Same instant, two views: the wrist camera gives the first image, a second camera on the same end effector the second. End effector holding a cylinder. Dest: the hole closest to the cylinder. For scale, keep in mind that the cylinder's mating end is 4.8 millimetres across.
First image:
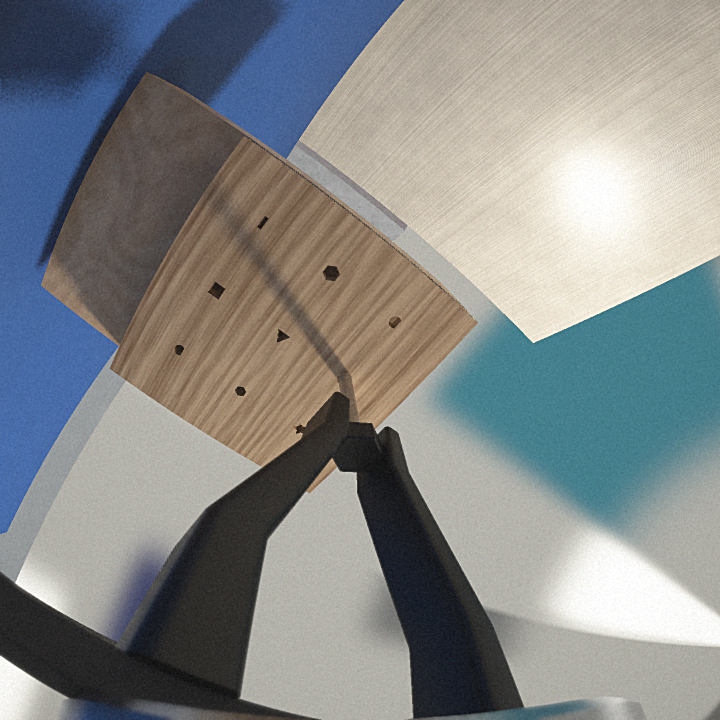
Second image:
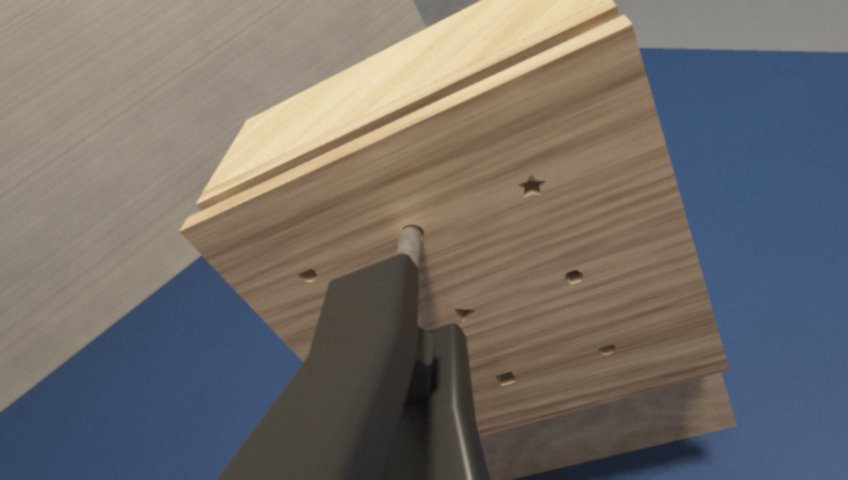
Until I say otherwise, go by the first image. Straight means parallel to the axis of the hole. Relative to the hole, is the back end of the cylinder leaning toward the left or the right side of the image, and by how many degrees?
Toward the right side, 4 degrees
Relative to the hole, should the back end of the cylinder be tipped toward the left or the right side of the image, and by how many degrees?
Toward the left side, 4 degrees
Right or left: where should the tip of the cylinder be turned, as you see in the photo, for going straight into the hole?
right
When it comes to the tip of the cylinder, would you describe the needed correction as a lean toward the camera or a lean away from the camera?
Away
